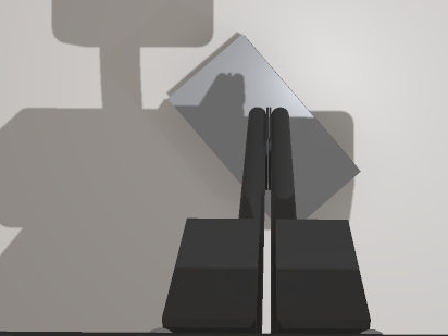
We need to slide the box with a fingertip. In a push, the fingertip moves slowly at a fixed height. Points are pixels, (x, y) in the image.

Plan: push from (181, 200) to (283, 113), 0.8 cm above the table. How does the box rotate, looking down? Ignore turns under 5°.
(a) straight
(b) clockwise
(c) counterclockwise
a
